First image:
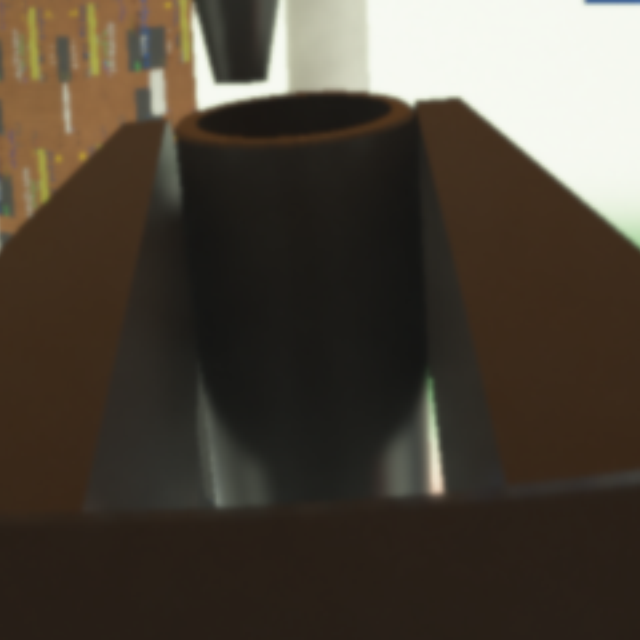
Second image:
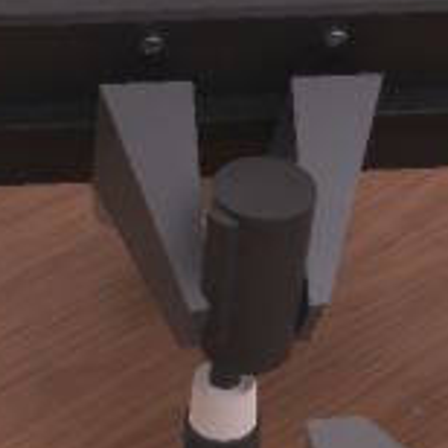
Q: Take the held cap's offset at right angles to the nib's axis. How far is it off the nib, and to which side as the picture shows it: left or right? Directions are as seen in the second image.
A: 4 mm to the right
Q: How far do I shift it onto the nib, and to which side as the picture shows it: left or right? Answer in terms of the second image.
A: 4 mm to the left
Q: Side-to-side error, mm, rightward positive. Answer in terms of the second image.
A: 4 mm
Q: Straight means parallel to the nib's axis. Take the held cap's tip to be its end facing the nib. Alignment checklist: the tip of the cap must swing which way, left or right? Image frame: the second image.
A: right
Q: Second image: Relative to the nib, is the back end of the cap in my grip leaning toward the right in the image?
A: Yes
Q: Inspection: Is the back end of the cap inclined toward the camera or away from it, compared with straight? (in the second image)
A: The back end is inclined 5° toward the camera.
